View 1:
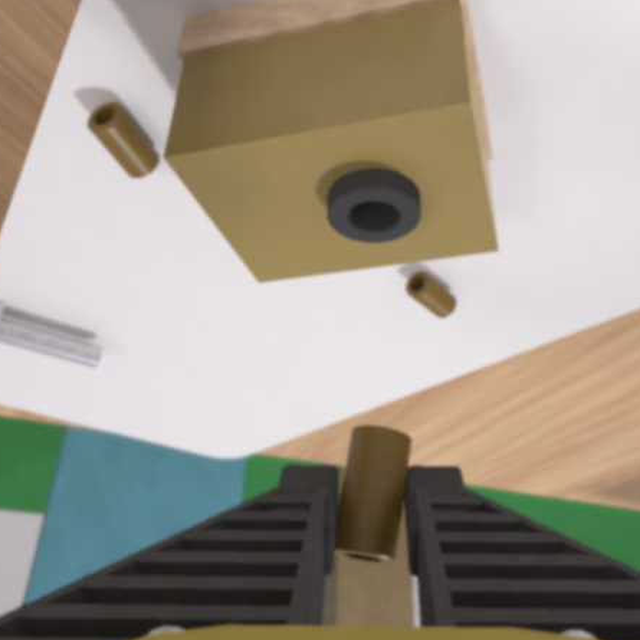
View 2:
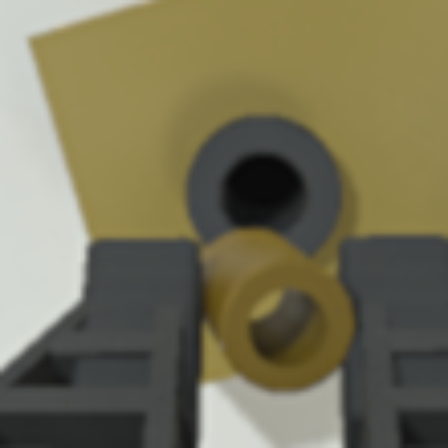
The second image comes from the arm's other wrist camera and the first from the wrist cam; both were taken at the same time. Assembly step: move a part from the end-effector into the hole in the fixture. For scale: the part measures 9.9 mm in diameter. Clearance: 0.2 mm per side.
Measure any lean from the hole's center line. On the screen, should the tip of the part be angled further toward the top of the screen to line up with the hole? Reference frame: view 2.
Yes

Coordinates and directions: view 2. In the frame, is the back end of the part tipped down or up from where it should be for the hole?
up

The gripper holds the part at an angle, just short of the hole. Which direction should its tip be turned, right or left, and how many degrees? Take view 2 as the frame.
Right, 9.1 degrees

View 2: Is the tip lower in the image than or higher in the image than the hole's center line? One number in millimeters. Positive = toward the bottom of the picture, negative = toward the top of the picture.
2
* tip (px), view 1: (381, 435)
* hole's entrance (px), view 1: (373, 217)
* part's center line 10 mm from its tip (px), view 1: (371, 498)
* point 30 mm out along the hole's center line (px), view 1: (374, 355)
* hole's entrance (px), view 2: (263, 195)
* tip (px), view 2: (250, 286)
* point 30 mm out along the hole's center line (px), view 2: (263, 237)
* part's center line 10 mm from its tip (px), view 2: (268, 306)
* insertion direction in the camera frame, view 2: [0.16, -0.25, 0.95]
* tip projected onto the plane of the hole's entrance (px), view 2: (254, 209)
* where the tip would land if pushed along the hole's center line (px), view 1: (379, 213)

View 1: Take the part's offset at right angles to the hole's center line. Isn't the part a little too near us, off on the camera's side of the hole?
Yes

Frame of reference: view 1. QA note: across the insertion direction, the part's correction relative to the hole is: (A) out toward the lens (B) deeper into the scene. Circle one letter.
B
